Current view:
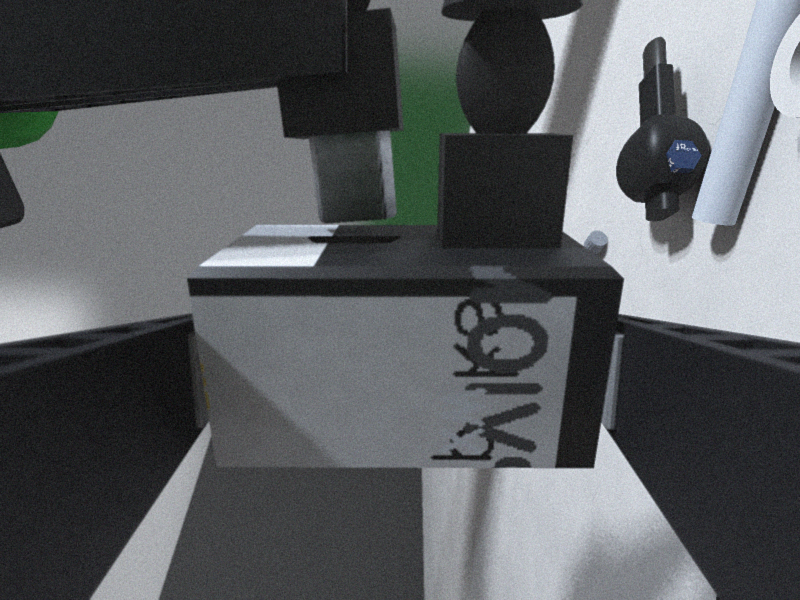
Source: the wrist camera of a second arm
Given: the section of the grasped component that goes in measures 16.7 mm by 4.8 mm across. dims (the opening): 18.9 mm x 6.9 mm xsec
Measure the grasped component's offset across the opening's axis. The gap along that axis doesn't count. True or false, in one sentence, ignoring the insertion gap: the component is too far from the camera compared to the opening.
True, it is too far from the camera.

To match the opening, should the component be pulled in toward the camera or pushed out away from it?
Pulled in

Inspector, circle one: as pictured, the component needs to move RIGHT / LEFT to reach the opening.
Left

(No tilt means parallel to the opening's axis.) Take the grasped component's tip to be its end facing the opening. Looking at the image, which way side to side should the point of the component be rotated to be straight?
Left

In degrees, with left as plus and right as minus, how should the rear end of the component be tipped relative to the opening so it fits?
-4°

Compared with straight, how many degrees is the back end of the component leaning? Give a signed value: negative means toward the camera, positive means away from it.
+4°

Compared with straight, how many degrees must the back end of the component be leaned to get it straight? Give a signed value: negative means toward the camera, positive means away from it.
-4°
